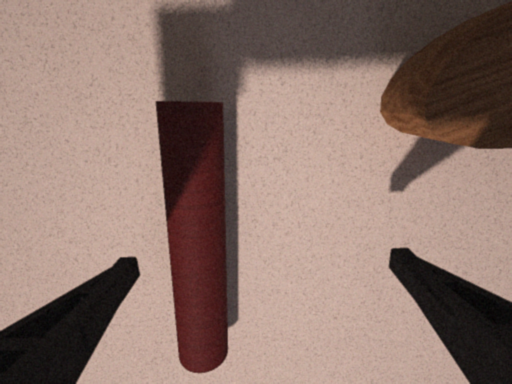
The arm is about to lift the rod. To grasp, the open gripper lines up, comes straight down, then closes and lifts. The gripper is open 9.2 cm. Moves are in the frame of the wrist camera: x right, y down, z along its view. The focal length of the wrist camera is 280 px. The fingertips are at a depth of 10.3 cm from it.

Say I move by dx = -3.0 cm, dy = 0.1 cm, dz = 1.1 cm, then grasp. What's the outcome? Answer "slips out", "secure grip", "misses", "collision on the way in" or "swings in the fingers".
slips out
